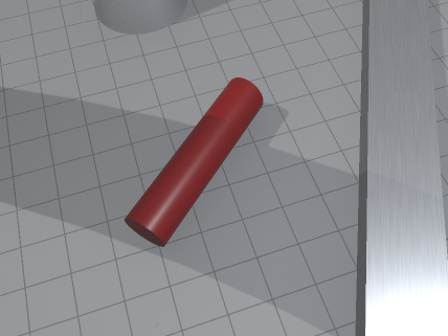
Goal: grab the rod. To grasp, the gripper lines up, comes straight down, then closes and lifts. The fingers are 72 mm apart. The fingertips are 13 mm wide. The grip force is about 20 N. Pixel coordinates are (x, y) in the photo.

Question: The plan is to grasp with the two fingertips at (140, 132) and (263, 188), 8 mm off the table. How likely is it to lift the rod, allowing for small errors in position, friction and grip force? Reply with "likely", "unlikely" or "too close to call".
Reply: likely
